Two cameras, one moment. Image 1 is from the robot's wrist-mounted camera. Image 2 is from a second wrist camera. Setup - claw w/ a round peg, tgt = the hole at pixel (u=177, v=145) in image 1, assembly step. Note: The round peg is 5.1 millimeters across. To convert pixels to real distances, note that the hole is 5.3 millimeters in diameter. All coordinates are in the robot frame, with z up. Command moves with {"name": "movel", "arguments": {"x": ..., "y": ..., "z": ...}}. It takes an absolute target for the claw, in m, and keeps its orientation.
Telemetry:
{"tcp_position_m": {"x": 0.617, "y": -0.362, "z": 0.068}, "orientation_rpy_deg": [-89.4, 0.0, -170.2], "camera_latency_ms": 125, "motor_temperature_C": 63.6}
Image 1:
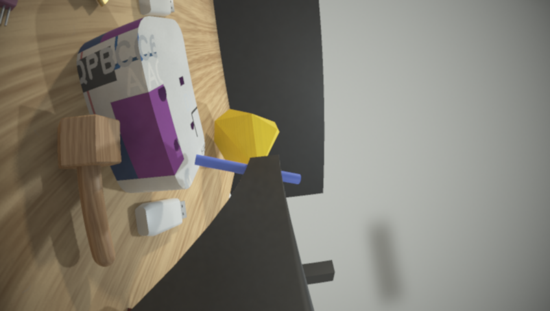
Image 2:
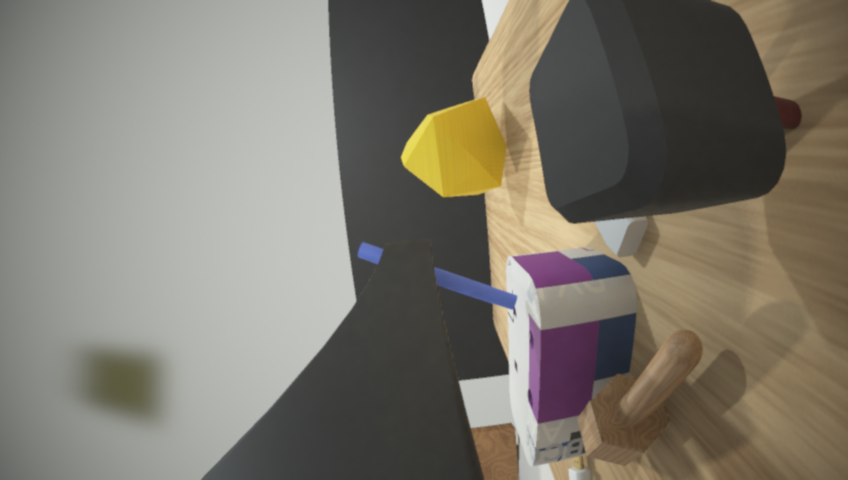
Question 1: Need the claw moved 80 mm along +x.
{"name": "movel", "arguments": {"x": 0.697, "y": -0.362, "z": 0.068}}
